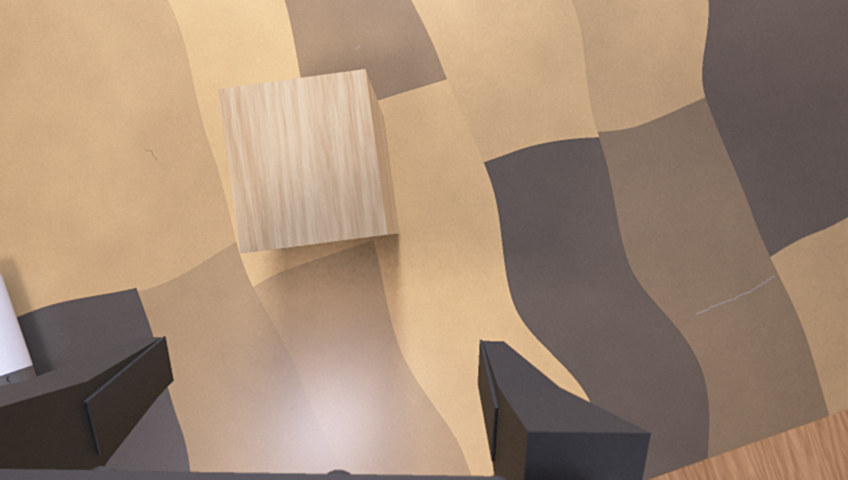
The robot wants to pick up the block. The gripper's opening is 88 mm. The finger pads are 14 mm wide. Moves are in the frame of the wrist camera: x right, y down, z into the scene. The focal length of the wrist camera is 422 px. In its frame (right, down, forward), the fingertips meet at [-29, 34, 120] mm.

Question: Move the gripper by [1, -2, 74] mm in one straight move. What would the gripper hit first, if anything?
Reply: The table
